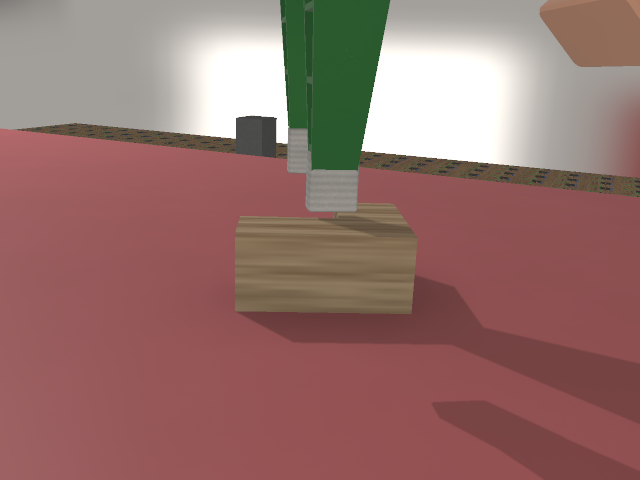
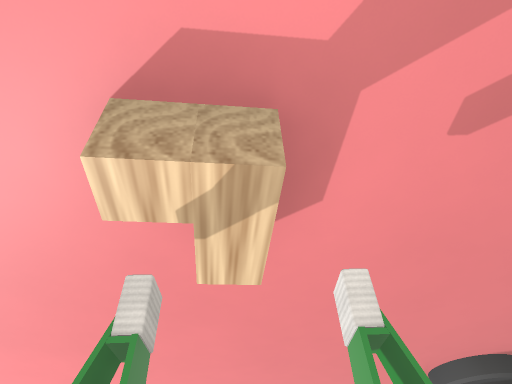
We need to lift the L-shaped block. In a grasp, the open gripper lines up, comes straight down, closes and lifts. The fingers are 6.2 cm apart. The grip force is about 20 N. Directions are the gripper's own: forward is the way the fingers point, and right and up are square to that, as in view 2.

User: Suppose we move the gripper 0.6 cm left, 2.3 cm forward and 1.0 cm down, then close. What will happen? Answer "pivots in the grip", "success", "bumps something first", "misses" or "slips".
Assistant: success

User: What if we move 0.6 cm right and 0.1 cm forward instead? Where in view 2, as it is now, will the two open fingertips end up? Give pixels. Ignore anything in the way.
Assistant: [175, 284] and [352, 279]

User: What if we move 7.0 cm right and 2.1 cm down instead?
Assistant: [348, 307] and [501, 303]

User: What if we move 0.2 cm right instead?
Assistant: [164, 286] and [341, 281]

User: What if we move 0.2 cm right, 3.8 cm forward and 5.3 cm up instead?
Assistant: [151, 89] and [348, 87]

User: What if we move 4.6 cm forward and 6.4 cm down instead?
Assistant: [194, 269] and [301, 266]

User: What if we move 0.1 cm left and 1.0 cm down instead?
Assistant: [162, 300] and [330, 295]

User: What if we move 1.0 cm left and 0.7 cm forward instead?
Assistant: [133, 269] and [304, 264]
